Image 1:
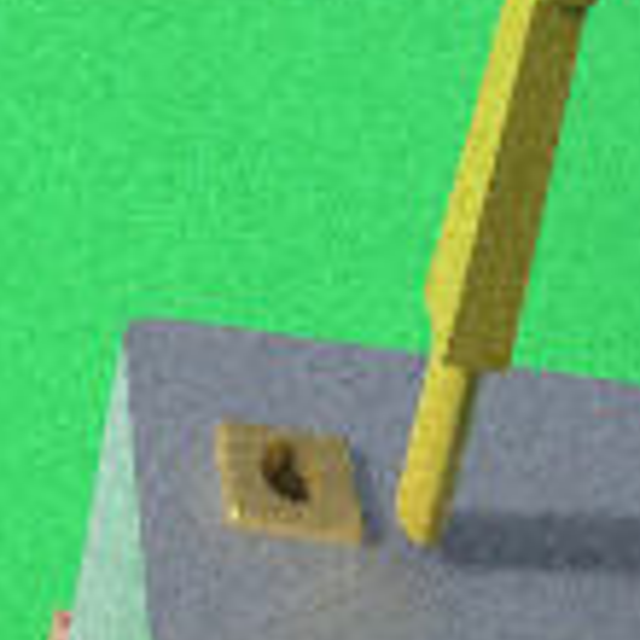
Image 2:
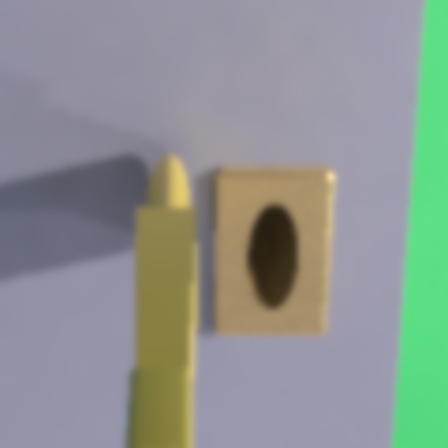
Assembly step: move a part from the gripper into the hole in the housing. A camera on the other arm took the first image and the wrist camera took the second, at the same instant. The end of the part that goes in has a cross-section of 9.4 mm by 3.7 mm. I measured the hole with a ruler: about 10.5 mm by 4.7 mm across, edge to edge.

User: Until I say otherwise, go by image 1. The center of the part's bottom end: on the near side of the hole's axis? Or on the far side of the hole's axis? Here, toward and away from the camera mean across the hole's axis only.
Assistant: Near side
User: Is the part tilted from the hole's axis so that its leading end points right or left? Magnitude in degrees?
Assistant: Left, 1°
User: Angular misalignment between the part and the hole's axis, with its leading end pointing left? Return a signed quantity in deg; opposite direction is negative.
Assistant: 1
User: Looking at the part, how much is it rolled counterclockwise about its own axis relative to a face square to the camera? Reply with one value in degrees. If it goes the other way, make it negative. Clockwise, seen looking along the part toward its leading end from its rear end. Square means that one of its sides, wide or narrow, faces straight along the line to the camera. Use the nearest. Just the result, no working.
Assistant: 13
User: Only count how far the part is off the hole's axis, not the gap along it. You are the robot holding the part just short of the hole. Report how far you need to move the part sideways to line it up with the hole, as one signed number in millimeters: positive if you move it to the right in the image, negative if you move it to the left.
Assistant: -10.3 mm
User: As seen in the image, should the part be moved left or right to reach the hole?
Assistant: Left
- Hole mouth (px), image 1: (290, 471)
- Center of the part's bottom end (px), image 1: (419, 517)
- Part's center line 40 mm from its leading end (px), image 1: (536, 43)
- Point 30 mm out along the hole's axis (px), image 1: (360, 123)
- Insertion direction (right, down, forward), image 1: [-0.10, 0.92, 0.37]
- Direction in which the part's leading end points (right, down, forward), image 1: [-0.11, 0.91, 0.39]
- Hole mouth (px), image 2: (272, 257)
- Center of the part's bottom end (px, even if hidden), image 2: (168, 202)
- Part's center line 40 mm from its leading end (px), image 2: (161, 413)
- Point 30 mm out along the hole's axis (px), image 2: (293, 419)
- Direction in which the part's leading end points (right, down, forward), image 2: [0.02, -0.51, 0.86]
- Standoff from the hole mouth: 0.4 mm
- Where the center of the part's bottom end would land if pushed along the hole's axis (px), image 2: (168, 200)
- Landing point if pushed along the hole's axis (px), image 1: (418, 522)
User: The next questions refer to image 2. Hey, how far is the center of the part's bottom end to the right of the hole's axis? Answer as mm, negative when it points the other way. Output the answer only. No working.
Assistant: -8.9
